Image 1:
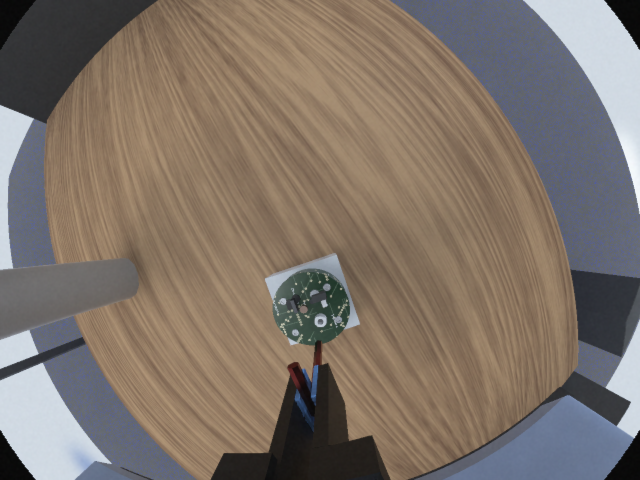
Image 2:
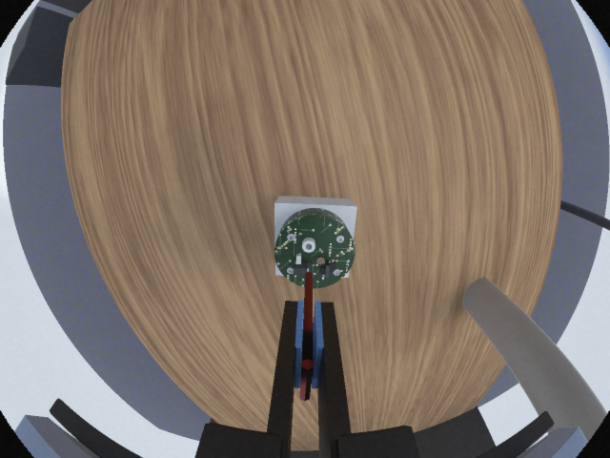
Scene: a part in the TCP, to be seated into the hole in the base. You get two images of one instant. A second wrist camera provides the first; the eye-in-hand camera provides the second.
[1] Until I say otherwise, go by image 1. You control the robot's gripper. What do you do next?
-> It's lined up and straight, so slide it straight in.
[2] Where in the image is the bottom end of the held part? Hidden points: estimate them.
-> (318, 342)
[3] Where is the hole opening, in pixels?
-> (320, 321)
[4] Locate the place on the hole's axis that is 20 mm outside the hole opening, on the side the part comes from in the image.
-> (319, 332)
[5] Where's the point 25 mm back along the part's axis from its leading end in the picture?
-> (317, 364)
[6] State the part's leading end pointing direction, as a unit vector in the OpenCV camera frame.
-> [0.02, 0.00, 1.00]
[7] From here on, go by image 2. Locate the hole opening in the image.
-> (308, 246)
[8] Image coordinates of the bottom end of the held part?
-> (308, 274)
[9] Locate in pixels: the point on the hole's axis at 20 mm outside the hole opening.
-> (308, 260)
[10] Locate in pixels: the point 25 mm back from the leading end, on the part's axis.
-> (308, 303)
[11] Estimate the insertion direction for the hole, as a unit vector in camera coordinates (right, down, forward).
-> [0.02, -0.33, 0.95]
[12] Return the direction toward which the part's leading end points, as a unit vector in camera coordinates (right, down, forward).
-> [0.02, -0.32, 0.95]
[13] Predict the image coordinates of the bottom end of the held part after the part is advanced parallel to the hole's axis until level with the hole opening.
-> (308, 246)
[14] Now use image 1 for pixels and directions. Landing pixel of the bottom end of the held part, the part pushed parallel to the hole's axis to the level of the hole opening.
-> (320, 321)
